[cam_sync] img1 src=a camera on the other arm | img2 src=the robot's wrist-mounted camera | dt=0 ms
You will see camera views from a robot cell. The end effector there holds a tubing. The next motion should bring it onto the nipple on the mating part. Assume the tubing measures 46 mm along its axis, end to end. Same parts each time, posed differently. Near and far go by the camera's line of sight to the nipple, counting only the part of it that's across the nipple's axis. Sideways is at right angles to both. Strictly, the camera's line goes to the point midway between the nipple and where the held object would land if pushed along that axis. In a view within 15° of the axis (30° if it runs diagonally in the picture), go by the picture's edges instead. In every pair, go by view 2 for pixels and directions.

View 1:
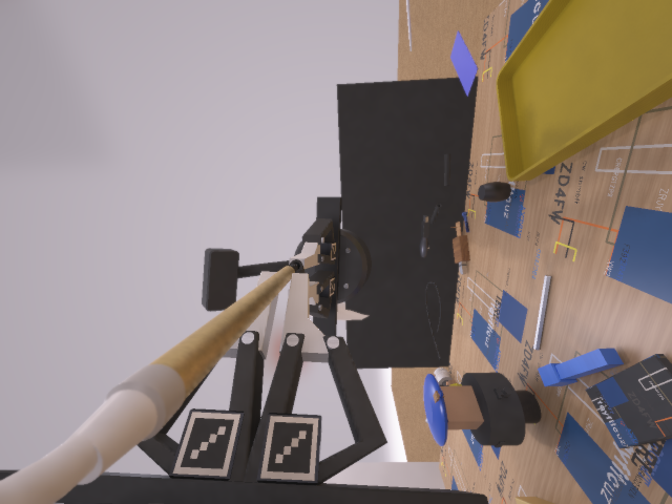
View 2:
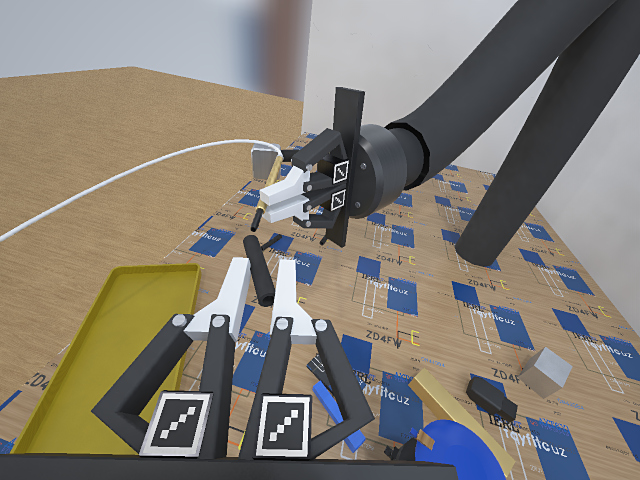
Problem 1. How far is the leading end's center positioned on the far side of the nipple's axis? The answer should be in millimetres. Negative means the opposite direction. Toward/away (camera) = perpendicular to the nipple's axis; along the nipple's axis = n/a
-1.2

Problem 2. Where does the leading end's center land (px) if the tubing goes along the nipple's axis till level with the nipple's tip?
(255, 228)

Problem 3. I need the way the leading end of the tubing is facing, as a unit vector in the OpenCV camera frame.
[-0.37, -0.56, 0.74]

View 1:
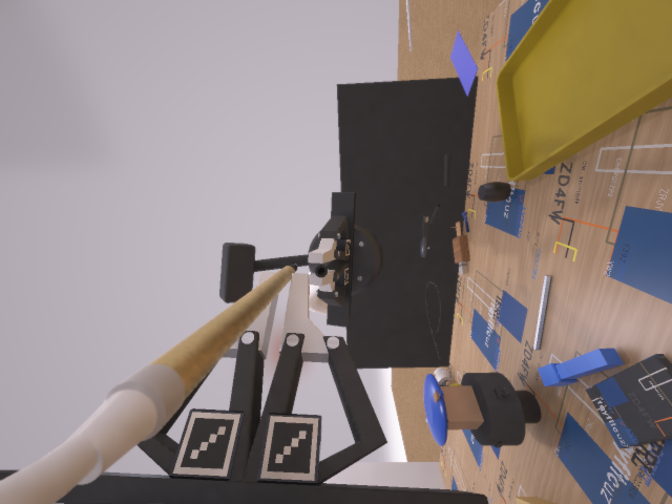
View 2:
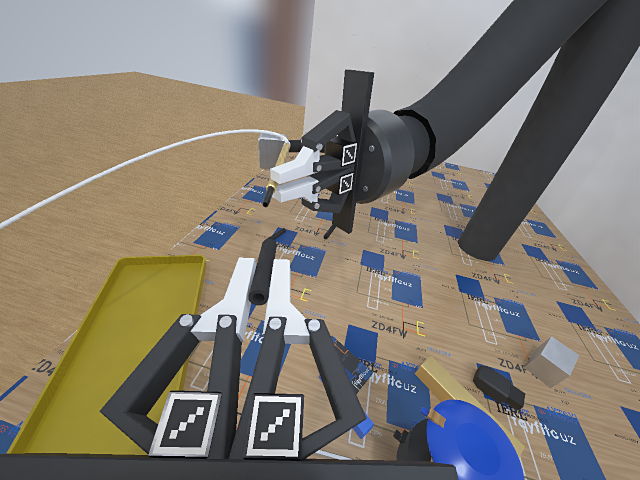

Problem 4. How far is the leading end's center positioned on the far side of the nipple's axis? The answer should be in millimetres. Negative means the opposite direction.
+12.1

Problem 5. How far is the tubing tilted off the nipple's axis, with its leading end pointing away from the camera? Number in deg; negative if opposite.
+8.2

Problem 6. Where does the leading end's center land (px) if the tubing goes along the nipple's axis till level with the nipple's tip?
(274, 225)

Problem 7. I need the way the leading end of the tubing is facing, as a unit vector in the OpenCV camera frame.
[-0.07, -0.47, 0.88]

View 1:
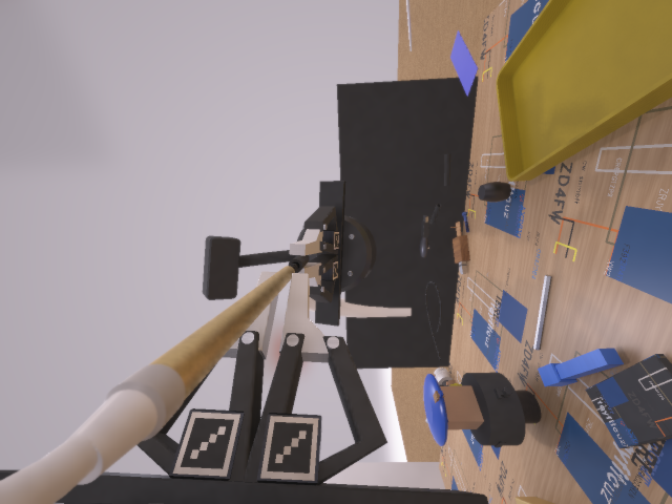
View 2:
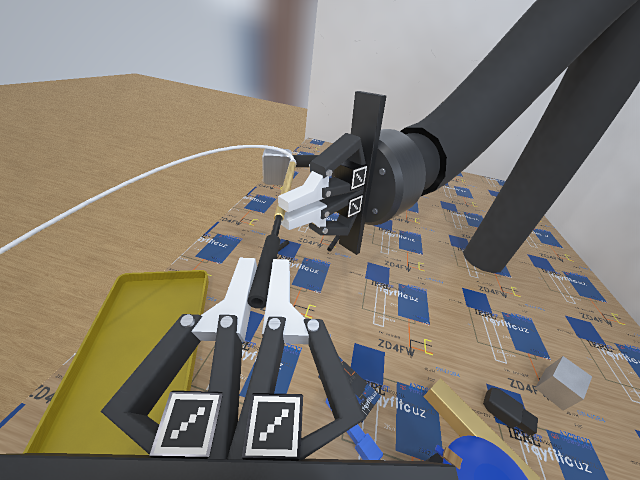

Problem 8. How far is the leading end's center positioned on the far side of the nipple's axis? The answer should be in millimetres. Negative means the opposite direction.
0.0

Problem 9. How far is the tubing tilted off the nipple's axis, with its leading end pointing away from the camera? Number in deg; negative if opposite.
0.0

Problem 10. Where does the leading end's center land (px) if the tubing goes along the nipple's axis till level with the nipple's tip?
(273, 237)

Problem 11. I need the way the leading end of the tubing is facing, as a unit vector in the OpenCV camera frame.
[0.00, -0.58, 0.81]

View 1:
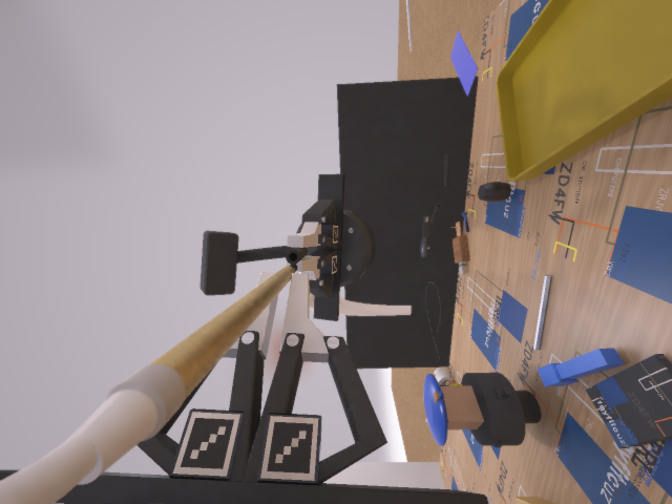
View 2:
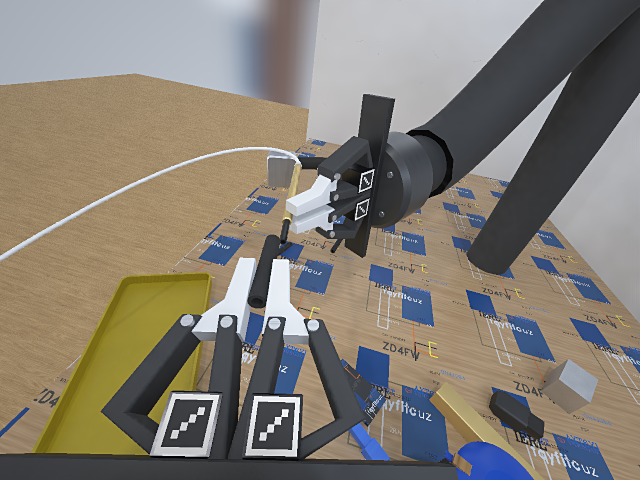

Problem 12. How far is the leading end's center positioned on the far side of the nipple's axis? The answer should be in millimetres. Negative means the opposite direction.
0.0

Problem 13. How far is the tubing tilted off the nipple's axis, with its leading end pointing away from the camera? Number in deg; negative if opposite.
0.0

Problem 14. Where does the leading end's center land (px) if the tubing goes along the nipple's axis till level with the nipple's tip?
(273, 239)

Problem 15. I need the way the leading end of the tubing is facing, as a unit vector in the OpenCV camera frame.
[0.00, -0.58, 0.81]
